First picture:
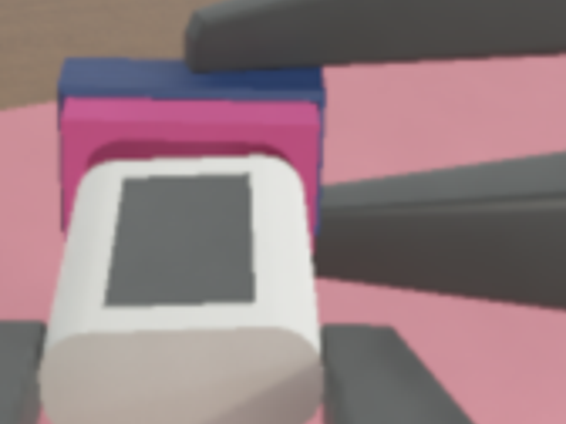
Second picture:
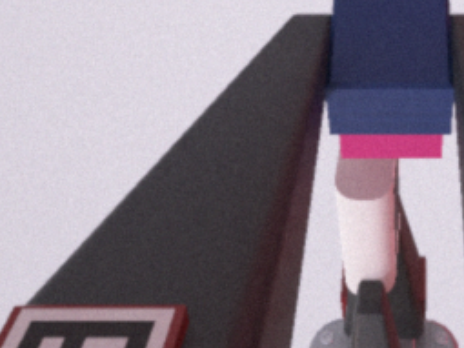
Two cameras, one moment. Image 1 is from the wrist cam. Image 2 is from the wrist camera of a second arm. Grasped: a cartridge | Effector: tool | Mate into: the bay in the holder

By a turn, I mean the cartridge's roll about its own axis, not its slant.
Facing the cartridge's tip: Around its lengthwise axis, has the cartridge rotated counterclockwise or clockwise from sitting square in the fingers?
Clockwise
